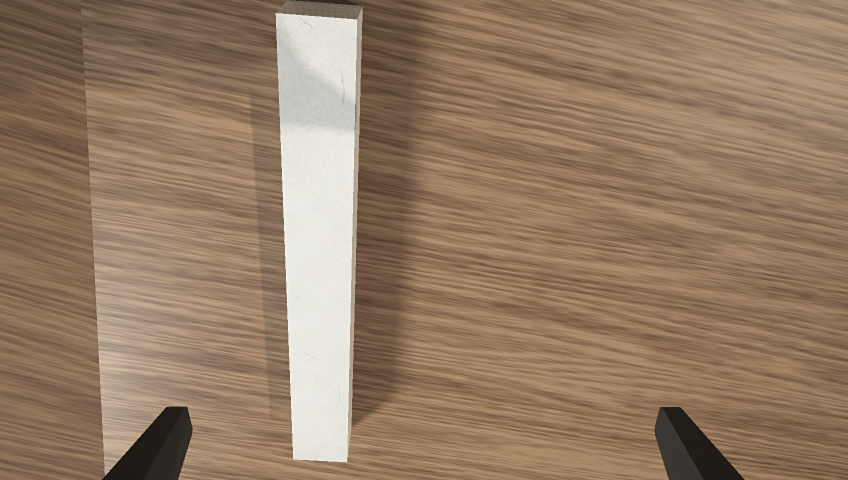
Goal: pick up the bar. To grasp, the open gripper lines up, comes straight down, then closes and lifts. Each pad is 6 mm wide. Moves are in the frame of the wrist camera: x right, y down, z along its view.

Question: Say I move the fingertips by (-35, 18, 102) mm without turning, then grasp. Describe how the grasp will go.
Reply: The fingers miss it, and close on air.
